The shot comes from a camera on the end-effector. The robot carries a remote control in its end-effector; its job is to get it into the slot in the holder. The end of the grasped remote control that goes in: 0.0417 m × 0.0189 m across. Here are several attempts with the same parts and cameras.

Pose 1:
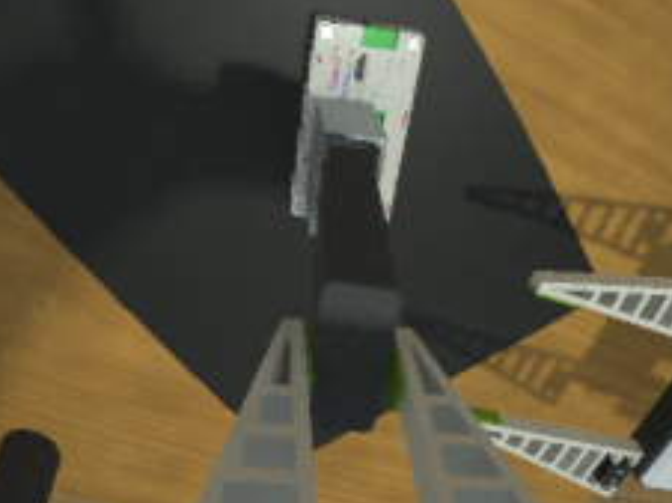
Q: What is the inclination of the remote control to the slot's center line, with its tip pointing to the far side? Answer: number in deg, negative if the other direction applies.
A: 8
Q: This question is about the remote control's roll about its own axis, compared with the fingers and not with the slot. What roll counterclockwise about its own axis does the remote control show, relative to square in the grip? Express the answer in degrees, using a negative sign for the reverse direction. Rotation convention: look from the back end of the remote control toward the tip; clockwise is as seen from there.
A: 0
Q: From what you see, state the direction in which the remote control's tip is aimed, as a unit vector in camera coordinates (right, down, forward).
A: [0.02, -0.49, 0.87]

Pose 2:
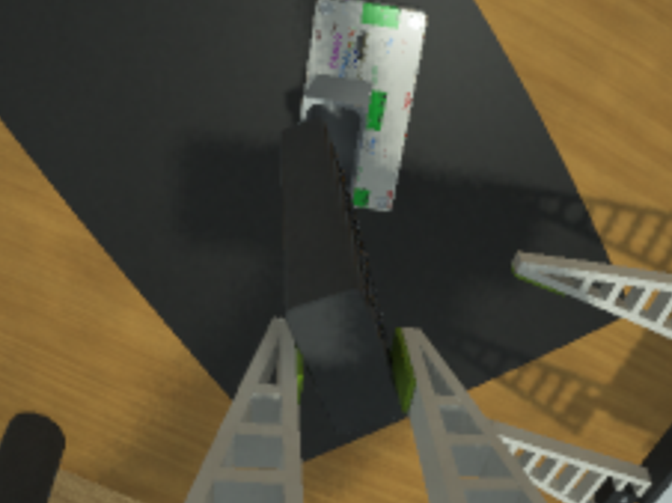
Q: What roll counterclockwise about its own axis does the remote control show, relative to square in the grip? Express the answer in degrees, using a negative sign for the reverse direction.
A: 26
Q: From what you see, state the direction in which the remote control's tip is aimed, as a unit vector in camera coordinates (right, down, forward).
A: [-0.06, -0.57, 0.82]

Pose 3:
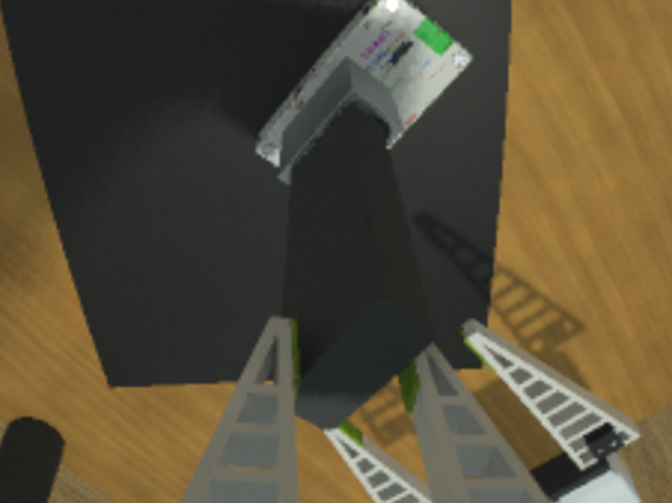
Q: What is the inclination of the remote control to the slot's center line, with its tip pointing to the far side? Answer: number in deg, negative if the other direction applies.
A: 0
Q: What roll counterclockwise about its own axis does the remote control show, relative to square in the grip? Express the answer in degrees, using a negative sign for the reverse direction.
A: -30
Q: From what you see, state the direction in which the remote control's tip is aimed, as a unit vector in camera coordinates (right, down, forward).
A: [-0.01, -0.62, 0.78]

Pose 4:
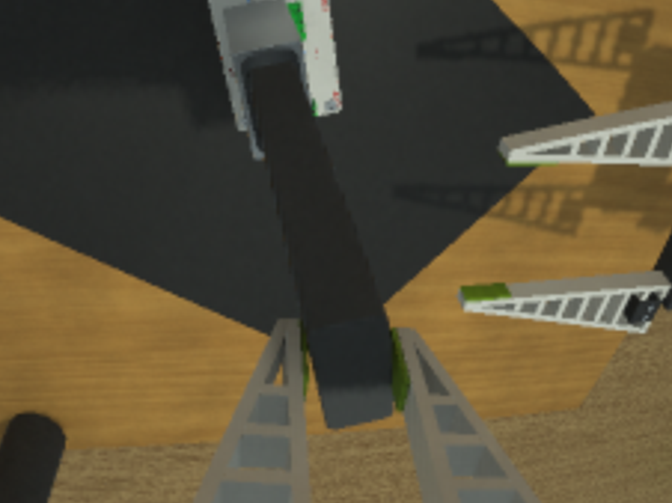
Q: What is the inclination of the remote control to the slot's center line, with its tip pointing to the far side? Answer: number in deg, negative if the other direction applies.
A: 0
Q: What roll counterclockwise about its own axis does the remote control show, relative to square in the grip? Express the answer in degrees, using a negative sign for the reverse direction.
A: 15
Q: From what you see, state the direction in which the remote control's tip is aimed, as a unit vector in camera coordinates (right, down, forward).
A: [-0.19, -0.73, 0.66]

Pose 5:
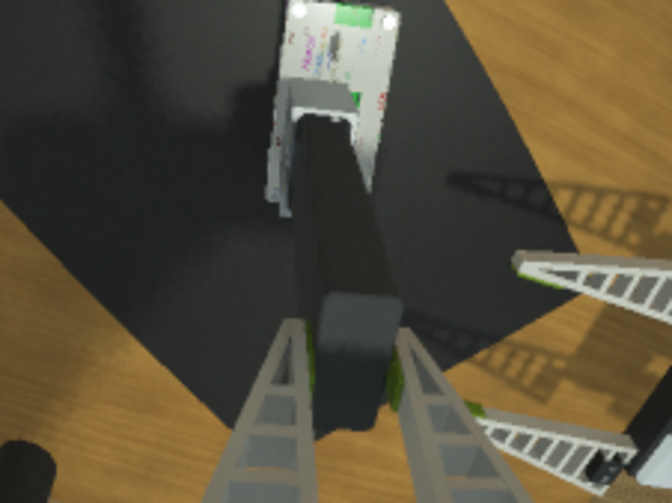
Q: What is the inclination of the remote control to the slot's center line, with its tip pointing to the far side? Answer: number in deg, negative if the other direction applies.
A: 0
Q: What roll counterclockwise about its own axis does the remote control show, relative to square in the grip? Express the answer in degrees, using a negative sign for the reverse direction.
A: 0
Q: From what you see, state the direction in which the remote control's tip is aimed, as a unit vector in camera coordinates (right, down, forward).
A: [-0.06, -0.57, 0.82]

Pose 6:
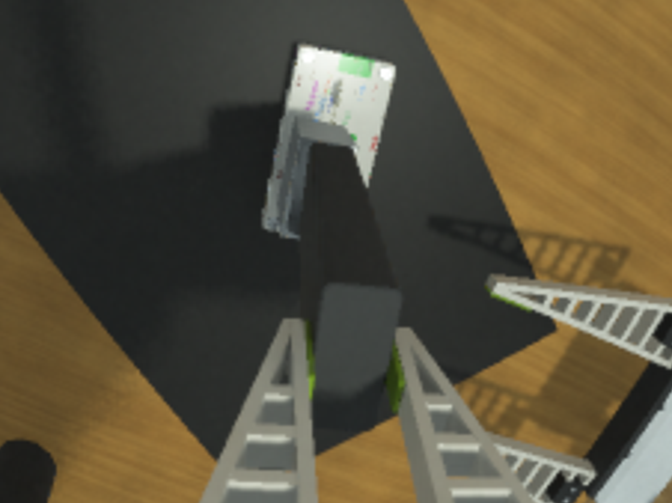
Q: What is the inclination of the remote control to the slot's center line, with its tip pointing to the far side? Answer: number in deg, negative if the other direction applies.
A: 0
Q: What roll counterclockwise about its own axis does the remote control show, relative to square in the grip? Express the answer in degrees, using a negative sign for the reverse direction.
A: 0
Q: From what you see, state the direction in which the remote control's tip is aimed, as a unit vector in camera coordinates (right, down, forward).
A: [-0.04, -0.50, 0.87]

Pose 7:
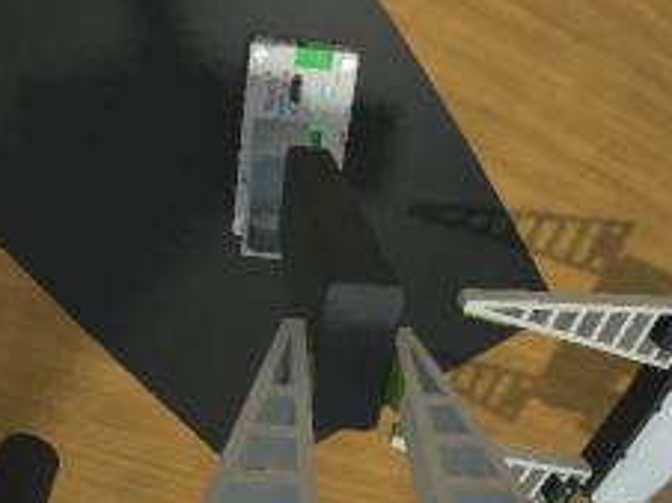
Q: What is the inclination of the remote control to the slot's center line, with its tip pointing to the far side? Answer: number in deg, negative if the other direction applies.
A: 5
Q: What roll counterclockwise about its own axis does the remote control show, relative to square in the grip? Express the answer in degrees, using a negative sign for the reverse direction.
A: 0
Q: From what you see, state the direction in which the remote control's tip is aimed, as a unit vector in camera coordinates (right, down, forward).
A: [-0.11, -0.49, 0.87]

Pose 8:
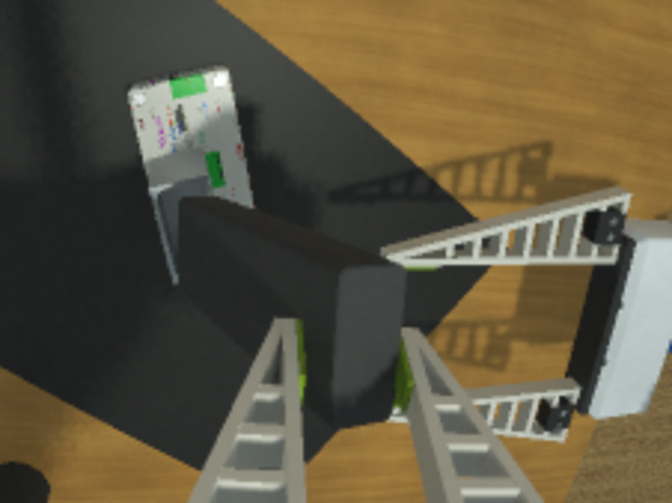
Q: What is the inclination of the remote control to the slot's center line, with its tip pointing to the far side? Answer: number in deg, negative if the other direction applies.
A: 10
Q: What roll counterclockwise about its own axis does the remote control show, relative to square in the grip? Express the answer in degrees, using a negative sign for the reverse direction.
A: 3
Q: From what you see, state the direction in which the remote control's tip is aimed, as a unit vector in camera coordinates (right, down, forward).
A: [-0.46, -0.30, 0.83]
